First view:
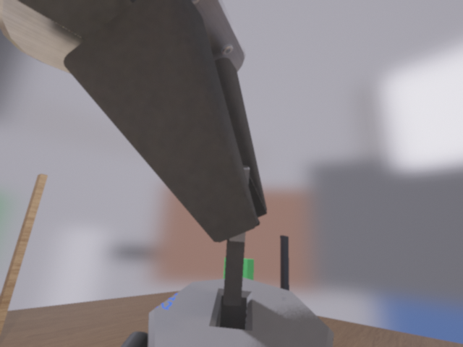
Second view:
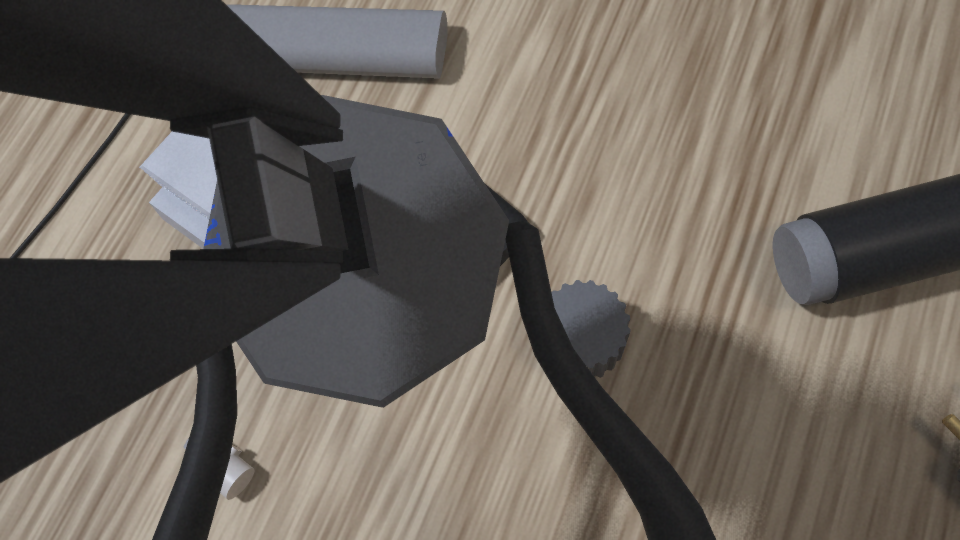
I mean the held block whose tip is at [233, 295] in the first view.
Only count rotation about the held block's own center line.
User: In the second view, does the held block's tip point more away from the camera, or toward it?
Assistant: Away
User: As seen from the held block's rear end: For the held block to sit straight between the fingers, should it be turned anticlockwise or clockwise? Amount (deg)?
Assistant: Clockwise, 11 degrees
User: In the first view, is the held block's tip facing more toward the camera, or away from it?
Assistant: Away
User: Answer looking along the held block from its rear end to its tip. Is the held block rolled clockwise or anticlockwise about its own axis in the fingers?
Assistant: Anticlockwise
